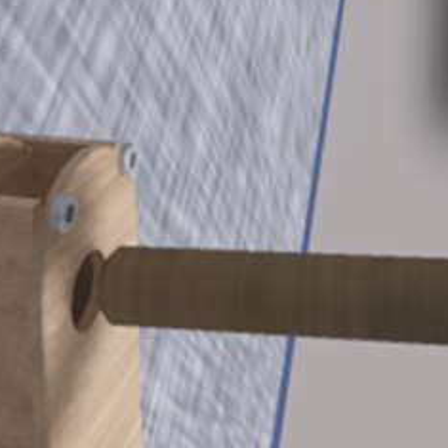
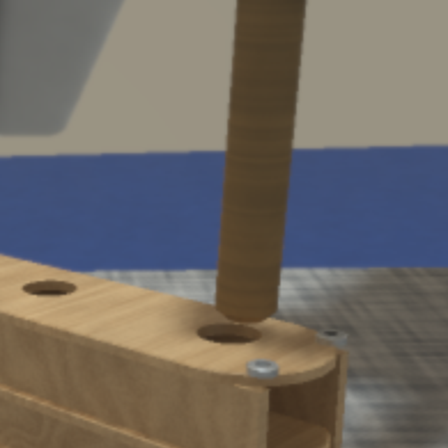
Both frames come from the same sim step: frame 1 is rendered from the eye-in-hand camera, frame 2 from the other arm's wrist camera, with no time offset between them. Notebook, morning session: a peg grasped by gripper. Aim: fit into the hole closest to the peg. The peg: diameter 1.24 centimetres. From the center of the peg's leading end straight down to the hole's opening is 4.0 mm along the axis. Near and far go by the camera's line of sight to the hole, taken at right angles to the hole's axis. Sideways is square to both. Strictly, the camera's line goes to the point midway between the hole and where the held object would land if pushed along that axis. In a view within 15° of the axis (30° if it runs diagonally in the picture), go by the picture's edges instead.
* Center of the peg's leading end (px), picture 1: (106, 284)
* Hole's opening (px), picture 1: (89, 290)
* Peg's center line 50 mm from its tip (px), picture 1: (415, 299)
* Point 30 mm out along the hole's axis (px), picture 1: (262, 313)
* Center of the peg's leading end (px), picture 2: (244, 316)
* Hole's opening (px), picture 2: (228, 333)
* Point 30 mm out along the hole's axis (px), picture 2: (235, 191)
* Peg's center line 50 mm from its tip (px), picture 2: (265, 72)
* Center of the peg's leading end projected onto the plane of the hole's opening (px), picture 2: (244, 334)
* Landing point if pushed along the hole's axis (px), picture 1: (84, 281)
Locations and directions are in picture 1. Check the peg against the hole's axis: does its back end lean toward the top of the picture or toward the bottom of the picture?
Up
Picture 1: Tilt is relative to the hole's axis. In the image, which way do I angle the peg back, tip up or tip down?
Tip up
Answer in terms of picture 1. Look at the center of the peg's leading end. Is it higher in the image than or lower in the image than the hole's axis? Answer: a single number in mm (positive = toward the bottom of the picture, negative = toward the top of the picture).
-1.3
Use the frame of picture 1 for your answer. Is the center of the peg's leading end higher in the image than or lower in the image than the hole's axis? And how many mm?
Higher, 1.3 mm
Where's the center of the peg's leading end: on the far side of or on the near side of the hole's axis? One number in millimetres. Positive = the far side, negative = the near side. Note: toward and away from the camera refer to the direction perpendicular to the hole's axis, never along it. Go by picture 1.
-2.7
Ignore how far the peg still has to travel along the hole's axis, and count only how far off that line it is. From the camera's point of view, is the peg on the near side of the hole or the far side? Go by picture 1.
The near side.
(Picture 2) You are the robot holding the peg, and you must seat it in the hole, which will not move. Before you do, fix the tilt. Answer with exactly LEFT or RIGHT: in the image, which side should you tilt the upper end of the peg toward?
LEFT
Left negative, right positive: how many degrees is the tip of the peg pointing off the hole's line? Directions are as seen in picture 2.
-2°
